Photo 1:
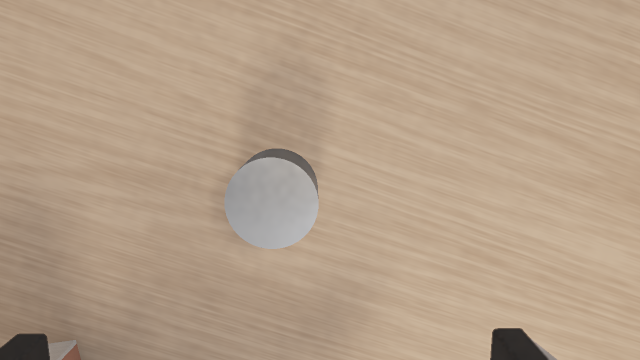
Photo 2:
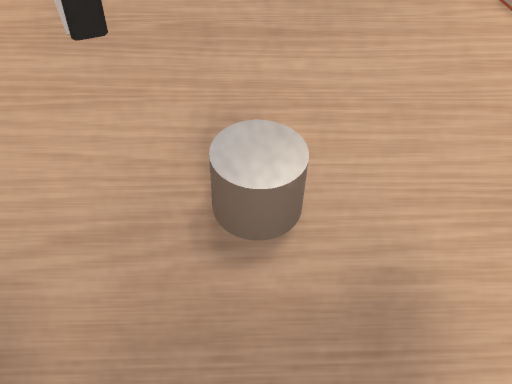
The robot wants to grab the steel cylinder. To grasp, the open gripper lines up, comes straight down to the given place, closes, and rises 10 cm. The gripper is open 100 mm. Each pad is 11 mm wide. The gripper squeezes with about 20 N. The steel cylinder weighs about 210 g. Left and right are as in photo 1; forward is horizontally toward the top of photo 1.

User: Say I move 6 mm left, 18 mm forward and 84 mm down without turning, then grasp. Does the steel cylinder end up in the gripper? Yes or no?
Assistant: Yes

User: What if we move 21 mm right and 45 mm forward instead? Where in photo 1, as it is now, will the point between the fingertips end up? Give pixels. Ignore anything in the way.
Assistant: [367, 163]

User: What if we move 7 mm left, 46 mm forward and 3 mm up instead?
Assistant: [232, 162]

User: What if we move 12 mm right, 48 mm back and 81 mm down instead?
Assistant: [319, 349]

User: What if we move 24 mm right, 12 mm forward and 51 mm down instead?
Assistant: [355, 235]

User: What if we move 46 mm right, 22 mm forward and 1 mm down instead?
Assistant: [478, 261]
